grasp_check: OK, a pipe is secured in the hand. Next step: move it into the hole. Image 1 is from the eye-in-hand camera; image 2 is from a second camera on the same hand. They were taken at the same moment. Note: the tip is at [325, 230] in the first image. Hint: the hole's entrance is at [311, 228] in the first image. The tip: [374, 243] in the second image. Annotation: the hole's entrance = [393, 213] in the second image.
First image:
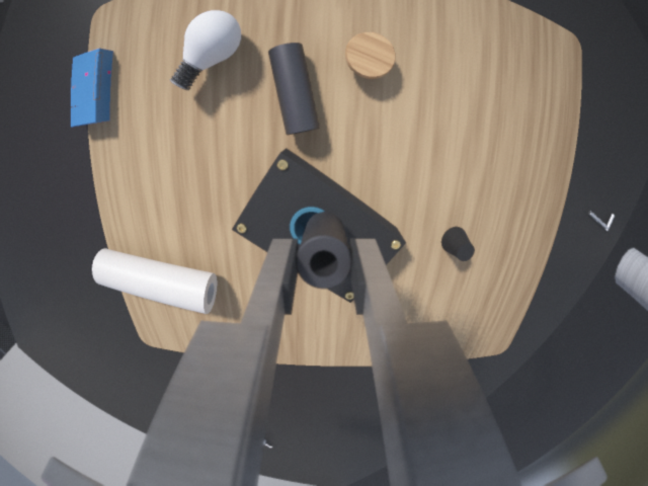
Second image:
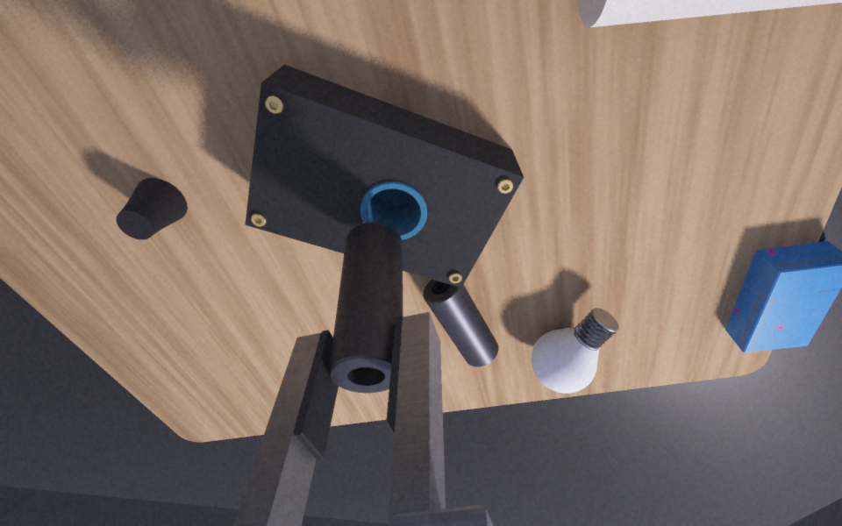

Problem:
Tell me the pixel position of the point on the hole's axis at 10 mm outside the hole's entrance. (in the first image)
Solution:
[310, 234]
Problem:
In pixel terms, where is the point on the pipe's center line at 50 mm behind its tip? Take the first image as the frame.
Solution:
[323, 257]
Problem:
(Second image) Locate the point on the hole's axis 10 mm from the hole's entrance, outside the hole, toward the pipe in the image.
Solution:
[392, 226]
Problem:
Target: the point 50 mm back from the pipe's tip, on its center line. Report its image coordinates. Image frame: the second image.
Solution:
[367, 354]
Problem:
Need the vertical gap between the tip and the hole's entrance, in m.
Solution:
0.013 m
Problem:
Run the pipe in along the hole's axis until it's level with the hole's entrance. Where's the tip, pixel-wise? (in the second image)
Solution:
[377, 226]
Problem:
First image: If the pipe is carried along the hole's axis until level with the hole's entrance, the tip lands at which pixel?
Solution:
[324, 222]
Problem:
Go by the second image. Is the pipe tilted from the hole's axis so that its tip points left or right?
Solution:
left
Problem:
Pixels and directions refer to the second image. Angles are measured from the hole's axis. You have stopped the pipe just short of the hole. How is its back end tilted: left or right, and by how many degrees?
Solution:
Right, 4.6°
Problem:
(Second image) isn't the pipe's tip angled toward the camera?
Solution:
yes
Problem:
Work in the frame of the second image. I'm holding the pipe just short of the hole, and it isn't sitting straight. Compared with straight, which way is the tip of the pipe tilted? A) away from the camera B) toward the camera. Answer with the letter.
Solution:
B
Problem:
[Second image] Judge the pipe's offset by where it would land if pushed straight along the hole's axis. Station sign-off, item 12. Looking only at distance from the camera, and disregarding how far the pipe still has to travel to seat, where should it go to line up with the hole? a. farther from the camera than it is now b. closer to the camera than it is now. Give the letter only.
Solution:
b
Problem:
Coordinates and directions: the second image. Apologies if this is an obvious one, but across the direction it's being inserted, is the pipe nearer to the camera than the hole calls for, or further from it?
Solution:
further
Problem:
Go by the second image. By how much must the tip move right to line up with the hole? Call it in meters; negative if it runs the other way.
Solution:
0.006
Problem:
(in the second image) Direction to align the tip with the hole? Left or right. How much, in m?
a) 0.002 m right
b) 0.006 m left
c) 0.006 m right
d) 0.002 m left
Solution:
c
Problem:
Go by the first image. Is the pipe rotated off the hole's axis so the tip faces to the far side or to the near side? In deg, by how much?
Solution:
far side, 8.9°
